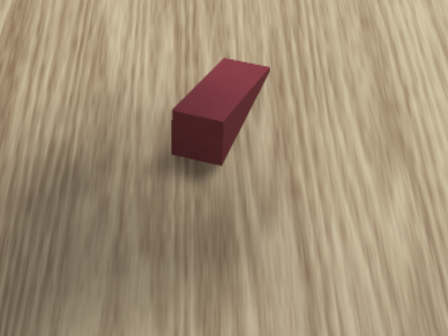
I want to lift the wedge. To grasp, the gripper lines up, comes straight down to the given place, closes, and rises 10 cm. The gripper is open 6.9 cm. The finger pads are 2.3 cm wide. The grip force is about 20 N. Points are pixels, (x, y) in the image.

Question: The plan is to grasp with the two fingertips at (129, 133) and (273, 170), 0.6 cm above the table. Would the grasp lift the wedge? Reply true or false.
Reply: true
